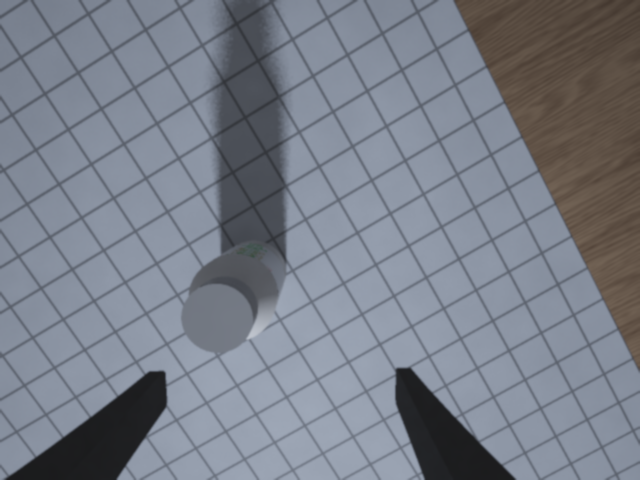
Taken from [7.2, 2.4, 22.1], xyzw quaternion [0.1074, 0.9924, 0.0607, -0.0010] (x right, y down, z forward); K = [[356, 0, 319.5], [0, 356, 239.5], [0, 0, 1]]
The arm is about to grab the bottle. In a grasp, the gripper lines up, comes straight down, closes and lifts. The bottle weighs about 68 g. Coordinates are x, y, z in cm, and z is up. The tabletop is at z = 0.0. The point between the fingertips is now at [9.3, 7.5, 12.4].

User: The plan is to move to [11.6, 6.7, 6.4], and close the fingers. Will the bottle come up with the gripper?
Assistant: Yes

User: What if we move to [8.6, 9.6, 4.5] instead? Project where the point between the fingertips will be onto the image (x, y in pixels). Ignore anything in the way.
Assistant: [316, 340]

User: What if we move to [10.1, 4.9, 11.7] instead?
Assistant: [235, 298]

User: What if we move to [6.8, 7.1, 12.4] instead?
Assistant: [361, 354]

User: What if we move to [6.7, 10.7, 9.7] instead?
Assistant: [374, 412]

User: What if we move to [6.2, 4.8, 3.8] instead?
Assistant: [343, 237]

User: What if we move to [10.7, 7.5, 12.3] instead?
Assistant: [233, 394]

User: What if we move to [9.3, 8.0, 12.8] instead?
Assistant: [284, 410]
